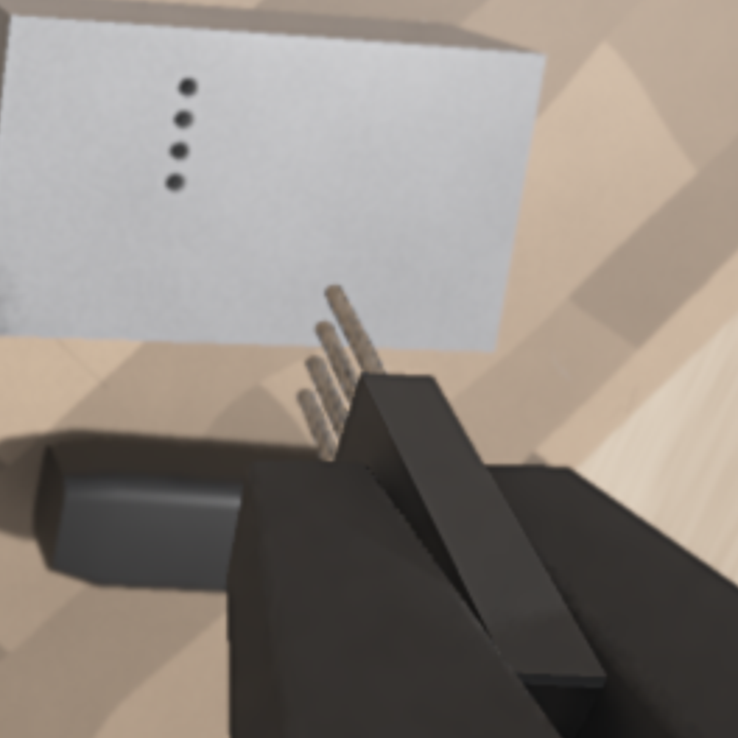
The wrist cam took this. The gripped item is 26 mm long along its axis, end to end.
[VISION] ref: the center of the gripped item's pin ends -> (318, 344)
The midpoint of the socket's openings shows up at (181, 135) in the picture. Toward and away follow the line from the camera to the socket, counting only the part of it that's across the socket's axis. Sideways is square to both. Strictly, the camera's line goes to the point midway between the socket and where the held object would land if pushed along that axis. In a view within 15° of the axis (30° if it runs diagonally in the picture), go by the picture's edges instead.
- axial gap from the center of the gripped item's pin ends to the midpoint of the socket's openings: 32.5 mm
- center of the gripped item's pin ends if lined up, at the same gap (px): (370, 283)
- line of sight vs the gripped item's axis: 51.2°
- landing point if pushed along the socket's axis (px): (145, 178)
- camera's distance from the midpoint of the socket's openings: 11.2 cm
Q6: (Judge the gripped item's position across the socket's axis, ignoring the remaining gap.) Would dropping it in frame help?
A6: No
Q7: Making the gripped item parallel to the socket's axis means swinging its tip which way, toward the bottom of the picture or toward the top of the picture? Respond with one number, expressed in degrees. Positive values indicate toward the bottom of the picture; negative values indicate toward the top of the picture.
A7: 19.4
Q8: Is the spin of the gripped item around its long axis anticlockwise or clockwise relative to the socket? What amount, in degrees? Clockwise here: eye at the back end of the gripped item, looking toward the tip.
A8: 5.8° anticlockwise
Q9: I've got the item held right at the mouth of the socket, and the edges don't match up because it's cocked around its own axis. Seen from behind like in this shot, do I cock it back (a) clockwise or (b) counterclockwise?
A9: a
